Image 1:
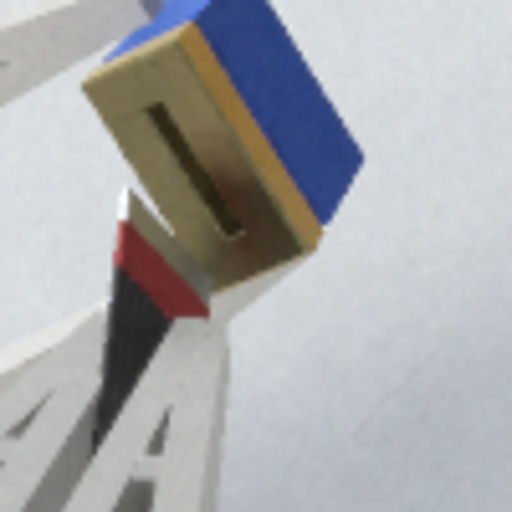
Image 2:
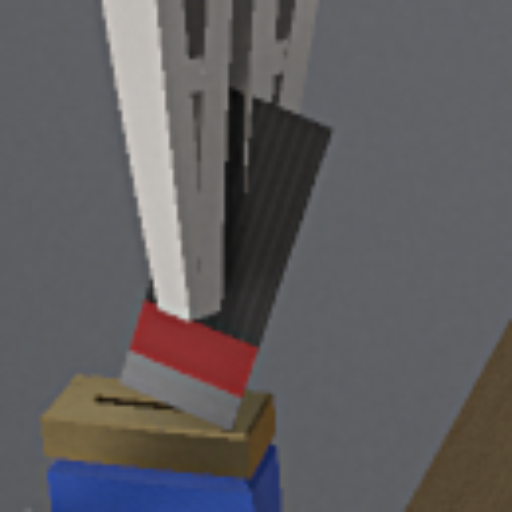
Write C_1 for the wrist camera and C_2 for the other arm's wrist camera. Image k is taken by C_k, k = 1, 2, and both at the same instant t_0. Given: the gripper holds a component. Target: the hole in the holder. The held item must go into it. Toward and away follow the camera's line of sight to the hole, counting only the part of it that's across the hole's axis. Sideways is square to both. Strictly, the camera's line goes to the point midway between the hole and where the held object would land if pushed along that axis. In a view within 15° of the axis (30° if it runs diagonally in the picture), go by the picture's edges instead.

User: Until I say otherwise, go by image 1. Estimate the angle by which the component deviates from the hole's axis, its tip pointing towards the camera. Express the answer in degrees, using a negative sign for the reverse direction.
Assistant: 6.5

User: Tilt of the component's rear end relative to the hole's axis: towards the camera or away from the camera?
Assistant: Away

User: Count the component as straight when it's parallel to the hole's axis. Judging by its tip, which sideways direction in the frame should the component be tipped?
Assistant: Right

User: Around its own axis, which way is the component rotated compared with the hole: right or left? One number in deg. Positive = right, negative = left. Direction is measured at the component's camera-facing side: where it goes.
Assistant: 0.7

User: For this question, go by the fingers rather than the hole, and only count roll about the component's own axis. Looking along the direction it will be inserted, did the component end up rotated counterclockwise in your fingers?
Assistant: Yes

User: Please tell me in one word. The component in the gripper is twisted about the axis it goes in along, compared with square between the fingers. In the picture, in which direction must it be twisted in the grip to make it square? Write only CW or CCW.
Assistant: CW

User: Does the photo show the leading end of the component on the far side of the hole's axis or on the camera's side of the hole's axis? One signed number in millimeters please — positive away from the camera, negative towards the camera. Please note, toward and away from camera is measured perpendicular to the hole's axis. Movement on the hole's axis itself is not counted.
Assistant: 5.5

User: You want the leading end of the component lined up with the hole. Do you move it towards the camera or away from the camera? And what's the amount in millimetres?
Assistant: Towards, 5.5 mm

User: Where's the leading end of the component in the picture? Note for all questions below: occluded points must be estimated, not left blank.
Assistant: (167, 234)

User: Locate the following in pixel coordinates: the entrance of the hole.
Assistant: (193, 172)

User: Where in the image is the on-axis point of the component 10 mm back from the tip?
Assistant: (160, 311)

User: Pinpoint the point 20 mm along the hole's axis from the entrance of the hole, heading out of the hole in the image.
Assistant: (121, 268)

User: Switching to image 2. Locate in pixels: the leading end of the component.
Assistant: (175, 405)

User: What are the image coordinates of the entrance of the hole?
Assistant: (157, 403)

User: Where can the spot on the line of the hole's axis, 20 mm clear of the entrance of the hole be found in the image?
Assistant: (142, 227)

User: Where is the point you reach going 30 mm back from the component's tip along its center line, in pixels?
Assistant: (259, 146)

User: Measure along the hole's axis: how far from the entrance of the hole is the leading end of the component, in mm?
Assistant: 2.3 mm

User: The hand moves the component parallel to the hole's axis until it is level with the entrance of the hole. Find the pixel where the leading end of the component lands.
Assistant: (177, 425)

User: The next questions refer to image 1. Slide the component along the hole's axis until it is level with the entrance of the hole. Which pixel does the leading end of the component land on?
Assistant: (175, 224)

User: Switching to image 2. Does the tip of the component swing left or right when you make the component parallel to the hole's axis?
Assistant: Right
